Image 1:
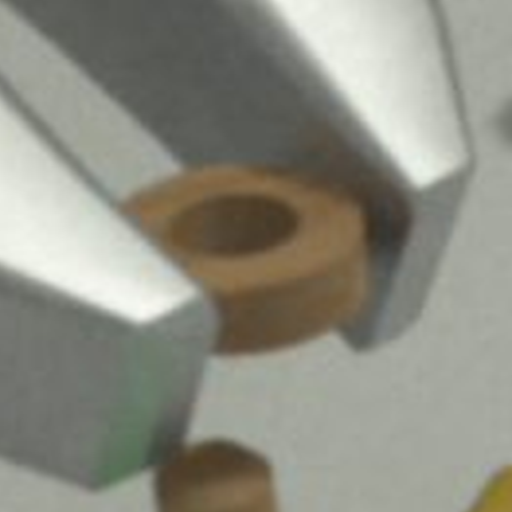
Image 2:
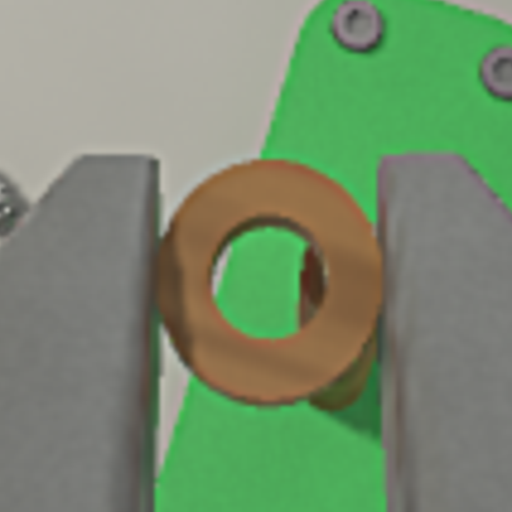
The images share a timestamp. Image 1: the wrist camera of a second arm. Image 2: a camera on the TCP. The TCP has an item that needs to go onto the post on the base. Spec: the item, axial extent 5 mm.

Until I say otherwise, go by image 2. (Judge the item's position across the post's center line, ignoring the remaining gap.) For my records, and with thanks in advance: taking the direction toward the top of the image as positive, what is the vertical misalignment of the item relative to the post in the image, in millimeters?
-2 mm
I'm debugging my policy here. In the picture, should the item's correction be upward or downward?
Upward
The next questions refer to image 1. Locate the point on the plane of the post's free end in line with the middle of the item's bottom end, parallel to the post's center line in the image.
[257, 405]
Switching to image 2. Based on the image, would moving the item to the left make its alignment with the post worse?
Yes
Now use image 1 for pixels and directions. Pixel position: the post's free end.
[210, 461]
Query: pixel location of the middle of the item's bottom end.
[243, 292]
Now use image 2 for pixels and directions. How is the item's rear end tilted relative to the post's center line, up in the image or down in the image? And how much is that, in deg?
0.0°
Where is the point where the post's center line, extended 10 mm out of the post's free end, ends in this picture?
[356, 241]
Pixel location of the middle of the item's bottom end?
[269, 287]
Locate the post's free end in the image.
[351, 267]
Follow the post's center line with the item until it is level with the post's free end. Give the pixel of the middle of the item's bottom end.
[269, 306]
